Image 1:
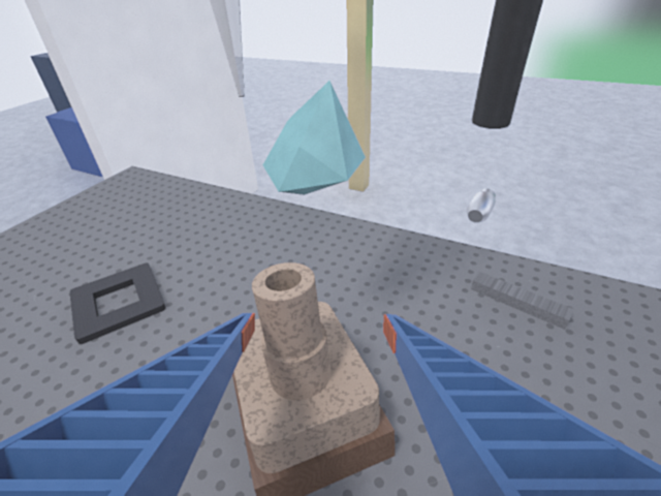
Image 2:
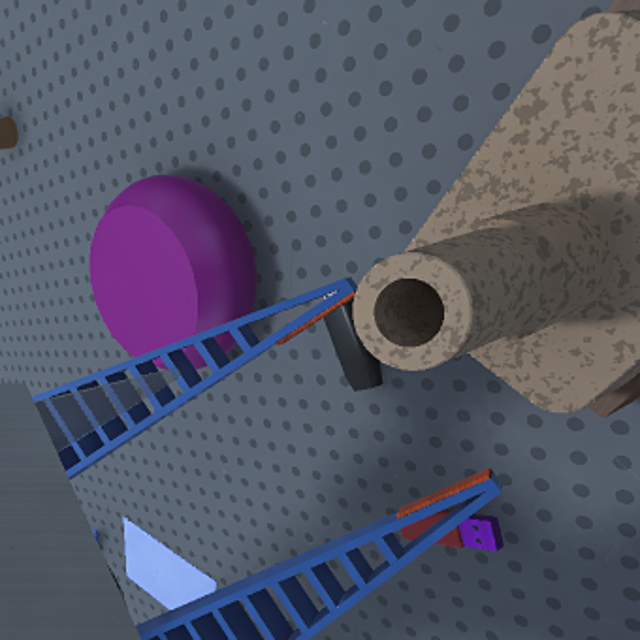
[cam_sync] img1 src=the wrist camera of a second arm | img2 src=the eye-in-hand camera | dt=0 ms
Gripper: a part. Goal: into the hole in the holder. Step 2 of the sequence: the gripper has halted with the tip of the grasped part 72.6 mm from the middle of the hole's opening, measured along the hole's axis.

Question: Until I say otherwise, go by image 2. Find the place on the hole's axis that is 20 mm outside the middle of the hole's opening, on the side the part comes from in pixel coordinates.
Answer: (352, 333)
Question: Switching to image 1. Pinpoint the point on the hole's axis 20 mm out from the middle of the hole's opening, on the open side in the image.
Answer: (275, 238)
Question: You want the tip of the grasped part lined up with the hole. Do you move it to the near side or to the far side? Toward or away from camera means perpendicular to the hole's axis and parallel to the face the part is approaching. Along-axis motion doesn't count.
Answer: Near side
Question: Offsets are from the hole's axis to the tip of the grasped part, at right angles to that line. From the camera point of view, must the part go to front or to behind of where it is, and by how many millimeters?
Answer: To front, 4.6 mm
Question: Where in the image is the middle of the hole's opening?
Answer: (283, 279)
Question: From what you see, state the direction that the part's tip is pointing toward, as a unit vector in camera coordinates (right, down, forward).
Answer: [0.05, 0.82, 0.57]
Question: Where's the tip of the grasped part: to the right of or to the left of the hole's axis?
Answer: Left
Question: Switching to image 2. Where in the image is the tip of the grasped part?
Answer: (176, 373)
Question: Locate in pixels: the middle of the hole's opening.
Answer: (407, 313)
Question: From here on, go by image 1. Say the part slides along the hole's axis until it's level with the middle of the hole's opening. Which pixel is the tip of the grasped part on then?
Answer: (276, 274)
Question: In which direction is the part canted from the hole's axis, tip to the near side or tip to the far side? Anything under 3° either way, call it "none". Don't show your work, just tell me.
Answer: Far side
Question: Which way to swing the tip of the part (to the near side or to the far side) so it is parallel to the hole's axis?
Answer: Near side
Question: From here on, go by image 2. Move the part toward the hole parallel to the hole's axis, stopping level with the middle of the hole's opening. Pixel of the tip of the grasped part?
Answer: (414, 290)
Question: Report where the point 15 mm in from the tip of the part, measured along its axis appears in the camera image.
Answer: (111, 400)
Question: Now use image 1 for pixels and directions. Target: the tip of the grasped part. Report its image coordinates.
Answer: (241, 96)
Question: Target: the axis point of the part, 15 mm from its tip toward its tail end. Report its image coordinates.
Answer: (232, 45)
